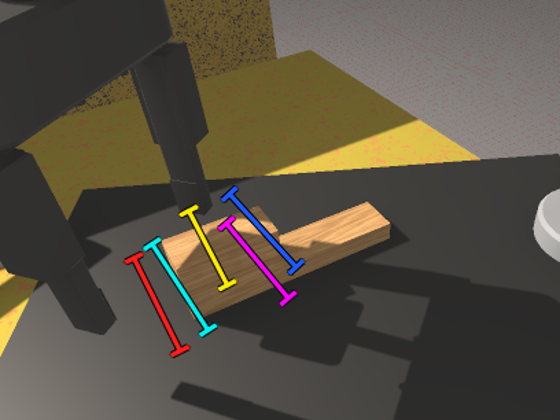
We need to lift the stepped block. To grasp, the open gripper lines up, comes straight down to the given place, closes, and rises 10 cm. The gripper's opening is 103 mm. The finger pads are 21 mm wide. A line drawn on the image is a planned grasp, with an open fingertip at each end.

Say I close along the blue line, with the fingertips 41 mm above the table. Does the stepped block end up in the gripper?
Yes
